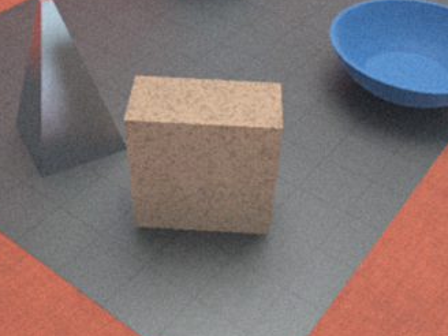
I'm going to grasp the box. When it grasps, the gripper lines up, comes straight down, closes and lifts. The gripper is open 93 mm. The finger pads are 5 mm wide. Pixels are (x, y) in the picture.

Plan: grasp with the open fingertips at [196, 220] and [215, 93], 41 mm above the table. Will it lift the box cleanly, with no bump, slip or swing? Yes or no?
Yes
